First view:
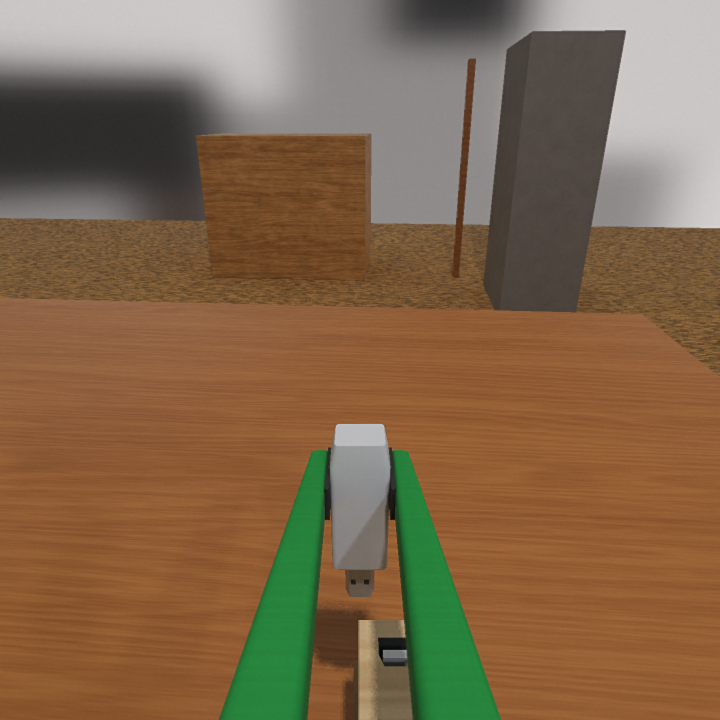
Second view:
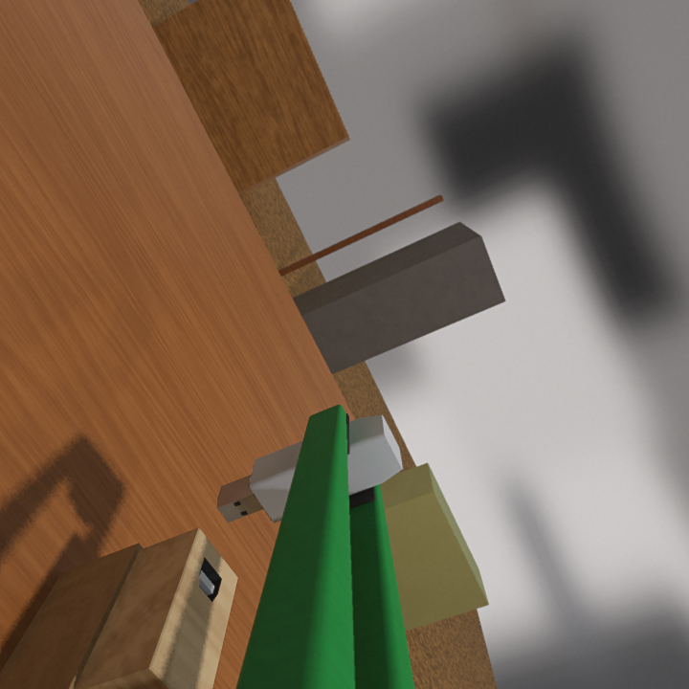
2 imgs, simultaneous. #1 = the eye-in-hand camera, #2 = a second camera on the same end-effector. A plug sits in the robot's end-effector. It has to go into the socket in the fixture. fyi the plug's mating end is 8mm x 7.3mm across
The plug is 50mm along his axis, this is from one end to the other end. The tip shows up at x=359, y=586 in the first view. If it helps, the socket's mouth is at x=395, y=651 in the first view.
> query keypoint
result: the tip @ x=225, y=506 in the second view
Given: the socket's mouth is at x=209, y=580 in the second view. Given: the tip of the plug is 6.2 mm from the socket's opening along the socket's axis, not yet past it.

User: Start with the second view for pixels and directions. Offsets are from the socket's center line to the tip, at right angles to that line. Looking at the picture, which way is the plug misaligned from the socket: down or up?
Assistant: Up
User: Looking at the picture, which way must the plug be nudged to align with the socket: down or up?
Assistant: Down
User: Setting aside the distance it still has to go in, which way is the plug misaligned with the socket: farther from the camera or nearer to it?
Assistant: Farther
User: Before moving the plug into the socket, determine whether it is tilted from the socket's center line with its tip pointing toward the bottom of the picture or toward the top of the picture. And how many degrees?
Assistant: 0°
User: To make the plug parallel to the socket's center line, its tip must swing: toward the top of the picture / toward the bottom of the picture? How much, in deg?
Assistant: 0°
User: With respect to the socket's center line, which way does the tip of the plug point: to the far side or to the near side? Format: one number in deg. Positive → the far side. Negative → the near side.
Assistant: 0
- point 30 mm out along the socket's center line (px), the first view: x=399, y=563
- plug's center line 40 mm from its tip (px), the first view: x=360, y=467
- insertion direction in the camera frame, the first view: [0.00, 0.91, 0.41]
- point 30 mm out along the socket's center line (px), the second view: x=314, y=543
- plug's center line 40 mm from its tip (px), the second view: x=358, y=454
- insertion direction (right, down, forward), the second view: [-0.90, 0.39, 0.18]
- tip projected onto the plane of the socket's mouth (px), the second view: x=205, y=513
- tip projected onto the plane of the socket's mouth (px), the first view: x=359, y=603
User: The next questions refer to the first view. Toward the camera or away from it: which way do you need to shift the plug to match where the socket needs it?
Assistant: Toward
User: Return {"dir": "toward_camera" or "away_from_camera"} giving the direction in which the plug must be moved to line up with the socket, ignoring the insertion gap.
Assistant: {"dir": "toward_camera"}
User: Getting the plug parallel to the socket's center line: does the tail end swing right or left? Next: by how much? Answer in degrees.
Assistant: 0°
